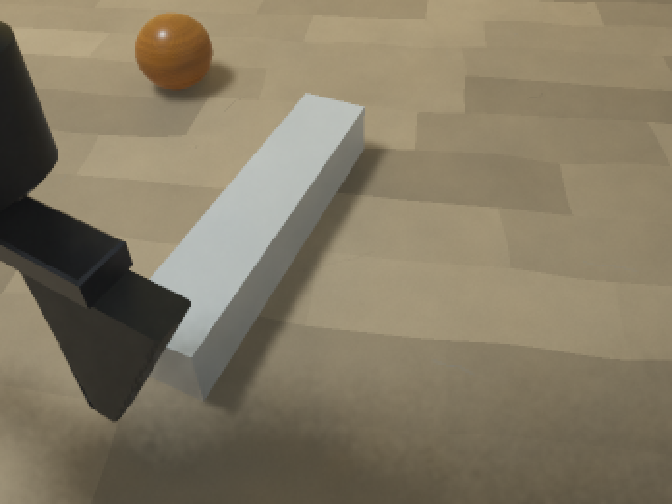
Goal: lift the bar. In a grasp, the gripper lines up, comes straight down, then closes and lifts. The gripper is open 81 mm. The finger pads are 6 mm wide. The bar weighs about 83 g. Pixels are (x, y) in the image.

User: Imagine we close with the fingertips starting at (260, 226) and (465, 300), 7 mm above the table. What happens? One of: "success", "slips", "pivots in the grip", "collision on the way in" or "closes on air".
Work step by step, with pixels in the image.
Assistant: Way in: a finger hits the bar at (253, 200).
Answer: collision on the way in
